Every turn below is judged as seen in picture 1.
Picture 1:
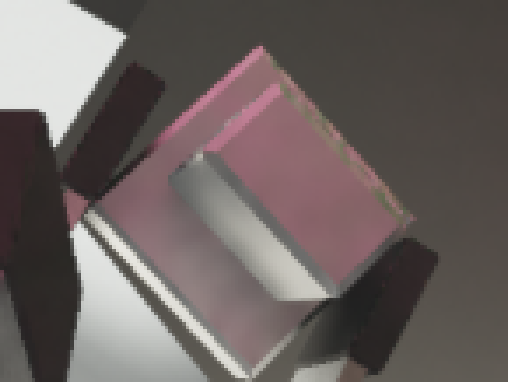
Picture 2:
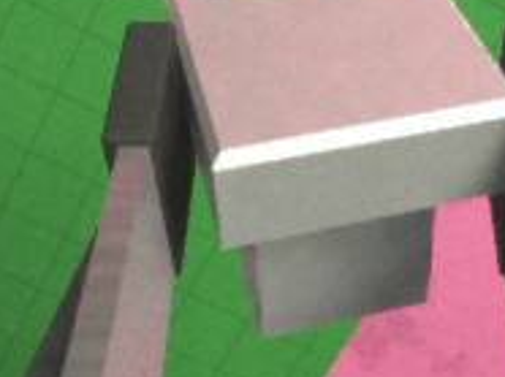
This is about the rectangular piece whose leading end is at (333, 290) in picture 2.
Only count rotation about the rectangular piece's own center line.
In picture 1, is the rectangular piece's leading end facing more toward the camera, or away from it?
Toward
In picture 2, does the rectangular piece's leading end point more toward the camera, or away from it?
Away
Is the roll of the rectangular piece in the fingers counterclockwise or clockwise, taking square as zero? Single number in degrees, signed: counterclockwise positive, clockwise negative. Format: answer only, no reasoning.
-16.0
